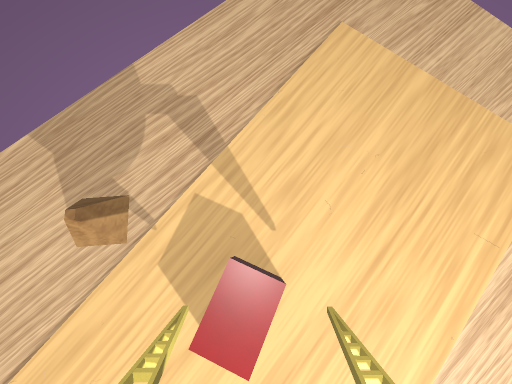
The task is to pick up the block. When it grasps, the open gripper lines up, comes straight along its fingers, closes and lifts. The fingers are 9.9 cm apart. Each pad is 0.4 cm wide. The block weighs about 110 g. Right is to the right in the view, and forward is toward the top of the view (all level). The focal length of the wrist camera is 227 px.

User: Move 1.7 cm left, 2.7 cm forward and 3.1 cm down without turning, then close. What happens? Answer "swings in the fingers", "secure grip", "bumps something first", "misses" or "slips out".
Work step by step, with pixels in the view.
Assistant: Open fingertips: [181, 265] and [294, 266]
Their height above the table: 1.3 cm
Way in: clear.
The fingers overlap it by 3.1 cm from their tips.
Width at the pads: 4.9 cm
Once gripped, the pads press on it about 10° from head-on.
Weight: about 110 g
Center of mass: [240, 308]
The pads can hold that.
Answer: secure grip
